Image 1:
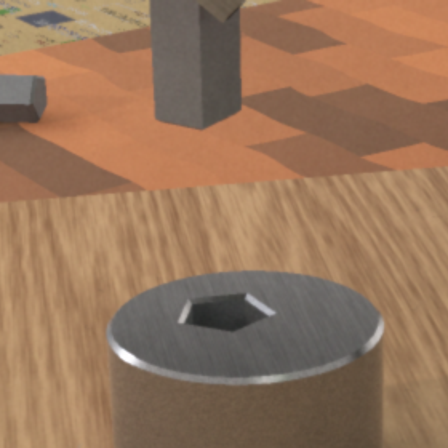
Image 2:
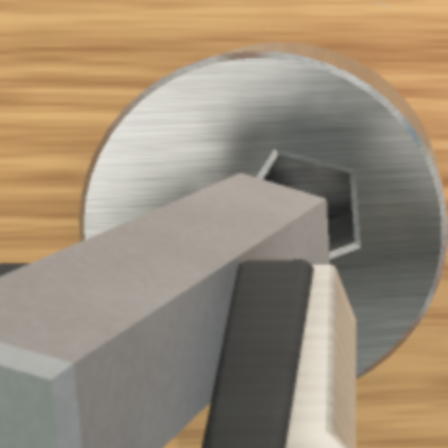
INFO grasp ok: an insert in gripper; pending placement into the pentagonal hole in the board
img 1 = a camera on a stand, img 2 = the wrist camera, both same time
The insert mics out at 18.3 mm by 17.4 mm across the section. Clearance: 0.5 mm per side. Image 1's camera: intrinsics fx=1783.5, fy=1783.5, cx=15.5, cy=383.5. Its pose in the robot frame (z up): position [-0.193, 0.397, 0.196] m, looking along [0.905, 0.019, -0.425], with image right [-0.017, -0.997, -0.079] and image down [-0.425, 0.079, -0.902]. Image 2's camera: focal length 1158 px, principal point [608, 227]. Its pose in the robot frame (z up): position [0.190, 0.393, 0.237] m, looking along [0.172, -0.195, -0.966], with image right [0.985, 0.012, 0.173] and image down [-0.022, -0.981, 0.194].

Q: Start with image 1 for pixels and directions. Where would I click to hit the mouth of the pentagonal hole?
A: [224, 311]

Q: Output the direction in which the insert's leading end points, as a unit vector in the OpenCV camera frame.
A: [0.09, 0.81, 0.58]

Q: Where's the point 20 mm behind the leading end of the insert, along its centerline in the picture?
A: [193, 25]

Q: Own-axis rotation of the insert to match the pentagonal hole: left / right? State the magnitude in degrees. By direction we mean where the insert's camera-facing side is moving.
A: right, 1 degree

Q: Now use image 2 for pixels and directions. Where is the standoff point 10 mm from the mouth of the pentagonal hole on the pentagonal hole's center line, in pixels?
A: [296, 223]

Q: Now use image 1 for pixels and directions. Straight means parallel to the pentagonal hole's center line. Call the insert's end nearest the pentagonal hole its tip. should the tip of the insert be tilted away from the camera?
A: no

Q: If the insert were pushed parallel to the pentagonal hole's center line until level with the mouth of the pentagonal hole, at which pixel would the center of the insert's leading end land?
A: [203, 313]

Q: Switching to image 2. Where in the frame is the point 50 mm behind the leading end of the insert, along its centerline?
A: [105, 352]

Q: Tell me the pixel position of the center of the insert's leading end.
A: [270, 241]

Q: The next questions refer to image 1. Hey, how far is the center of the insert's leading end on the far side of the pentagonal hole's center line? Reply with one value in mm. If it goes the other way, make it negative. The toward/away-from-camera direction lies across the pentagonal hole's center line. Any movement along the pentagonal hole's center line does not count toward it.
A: -0.5

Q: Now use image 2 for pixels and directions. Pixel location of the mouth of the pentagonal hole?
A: [301, 211]

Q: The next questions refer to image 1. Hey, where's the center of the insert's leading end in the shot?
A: [196, 112]

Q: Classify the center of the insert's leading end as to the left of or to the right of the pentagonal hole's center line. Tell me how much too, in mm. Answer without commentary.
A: left, 4.5 mm

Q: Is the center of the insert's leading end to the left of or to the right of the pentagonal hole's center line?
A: left

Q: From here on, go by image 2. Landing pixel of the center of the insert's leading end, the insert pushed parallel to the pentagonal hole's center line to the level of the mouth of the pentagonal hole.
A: [300, 185]

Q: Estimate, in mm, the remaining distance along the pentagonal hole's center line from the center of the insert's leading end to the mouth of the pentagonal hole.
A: 46.2 mm
